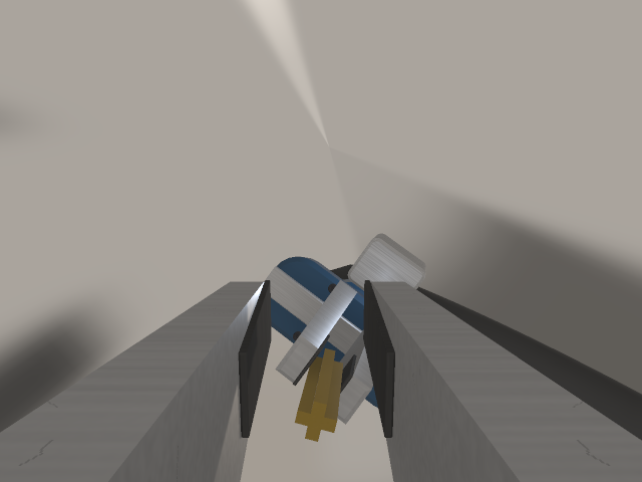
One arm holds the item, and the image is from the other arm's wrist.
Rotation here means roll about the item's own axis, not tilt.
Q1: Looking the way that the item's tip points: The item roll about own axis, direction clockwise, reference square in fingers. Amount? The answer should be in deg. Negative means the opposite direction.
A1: +22
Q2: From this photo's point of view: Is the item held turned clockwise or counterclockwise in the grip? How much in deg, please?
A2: counterclockwise, 22 deg
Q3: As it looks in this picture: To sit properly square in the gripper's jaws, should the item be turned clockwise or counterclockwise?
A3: clockwise
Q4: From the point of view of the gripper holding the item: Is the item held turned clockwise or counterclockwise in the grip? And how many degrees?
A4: clockwise, 22 deg
